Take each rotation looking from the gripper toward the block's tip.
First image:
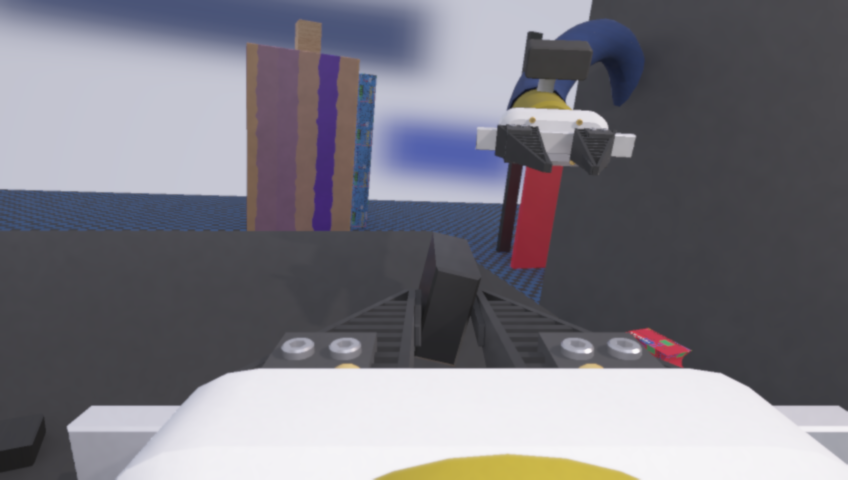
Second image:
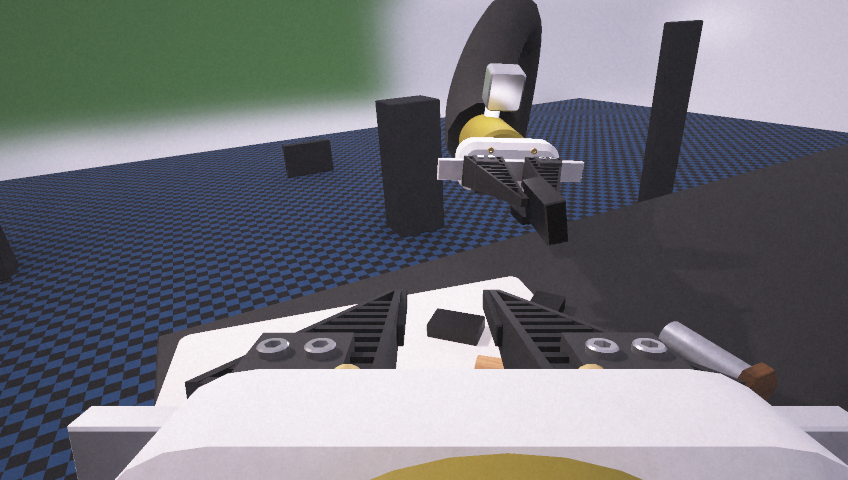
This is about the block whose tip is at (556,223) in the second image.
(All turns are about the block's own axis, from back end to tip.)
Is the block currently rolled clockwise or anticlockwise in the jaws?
Clockwise
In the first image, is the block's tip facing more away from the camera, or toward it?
Away
